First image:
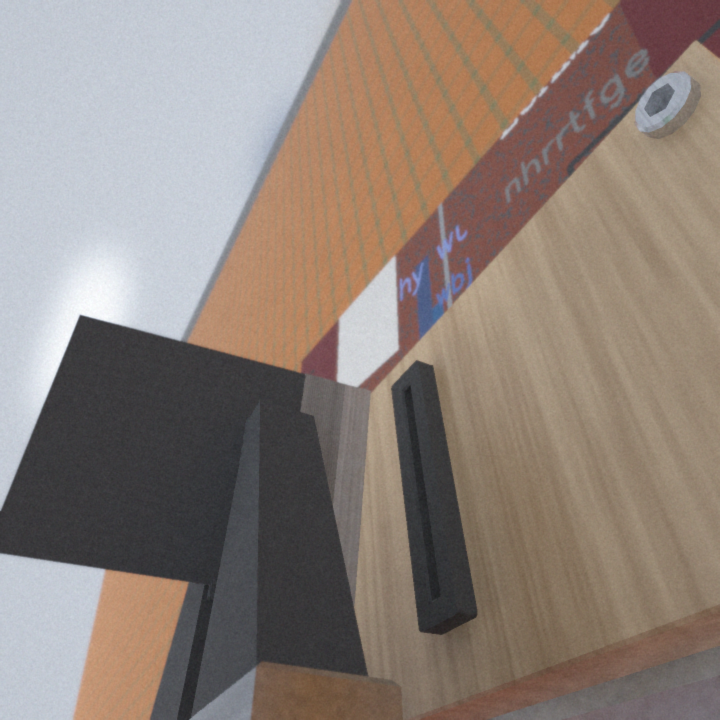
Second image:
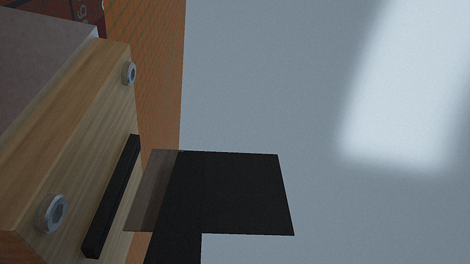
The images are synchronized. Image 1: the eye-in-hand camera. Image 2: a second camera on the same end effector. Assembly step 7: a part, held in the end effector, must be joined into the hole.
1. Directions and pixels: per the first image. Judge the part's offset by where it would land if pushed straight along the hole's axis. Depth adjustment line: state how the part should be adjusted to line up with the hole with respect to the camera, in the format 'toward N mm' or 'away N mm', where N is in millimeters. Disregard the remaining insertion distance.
toward 4.2 mm
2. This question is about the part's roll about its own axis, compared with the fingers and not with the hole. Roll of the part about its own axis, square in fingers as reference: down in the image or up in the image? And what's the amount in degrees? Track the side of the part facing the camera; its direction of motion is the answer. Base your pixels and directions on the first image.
12° down
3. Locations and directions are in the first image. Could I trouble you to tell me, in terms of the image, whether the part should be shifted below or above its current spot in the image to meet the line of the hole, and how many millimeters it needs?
Above, 2.9 mm
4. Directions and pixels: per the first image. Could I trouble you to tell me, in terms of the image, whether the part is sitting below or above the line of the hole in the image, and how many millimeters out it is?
Below, 2.9 mm
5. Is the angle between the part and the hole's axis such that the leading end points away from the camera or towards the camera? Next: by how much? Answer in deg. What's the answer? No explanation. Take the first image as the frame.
8° towards
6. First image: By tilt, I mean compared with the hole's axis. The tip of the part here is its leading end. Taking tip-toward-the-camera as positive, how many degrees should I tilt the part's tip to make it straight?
-8 degrees
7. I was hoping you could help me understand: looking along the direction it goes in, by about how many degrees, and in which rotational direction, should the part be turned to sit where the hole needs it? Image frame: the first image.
12° counterclockwise
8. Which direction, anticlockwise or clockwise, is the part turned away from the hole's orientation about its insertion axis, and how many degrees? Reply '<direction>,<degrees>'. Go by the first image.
clockwise,12
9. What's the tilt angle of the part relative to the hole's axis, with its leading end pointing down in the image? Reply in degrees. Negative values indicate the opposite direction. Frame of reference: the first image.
-1
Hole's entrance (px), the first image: [418, 479]
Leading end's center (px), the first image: [362, 488]
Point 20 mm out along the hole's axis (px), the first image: [278, 444]
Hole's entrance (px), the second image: [121, 189]
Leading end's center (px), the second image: [139, 183]
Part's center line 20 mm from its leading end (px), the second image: [212, 186]
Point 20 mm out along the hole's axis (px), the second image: [190, 200]
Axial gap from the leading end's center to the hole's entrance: 5.6 mm
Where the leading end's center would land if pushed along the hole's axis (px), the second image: [119, 180]
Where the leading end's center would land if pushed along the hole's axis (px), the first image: [397, 496]
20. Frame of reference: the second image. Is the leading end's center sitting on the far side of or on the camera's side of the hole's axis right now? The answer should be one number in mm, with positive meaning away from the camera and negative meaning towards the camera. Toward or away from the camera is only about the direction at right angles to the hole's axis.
-4.5
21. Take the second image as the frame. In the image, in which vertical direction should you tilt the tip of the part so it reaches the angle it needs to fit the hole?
Up
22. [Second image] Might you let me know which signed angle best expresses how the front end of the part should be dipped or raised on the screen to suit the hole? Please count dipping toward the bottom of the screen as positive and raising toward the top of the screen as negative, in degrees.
-7°
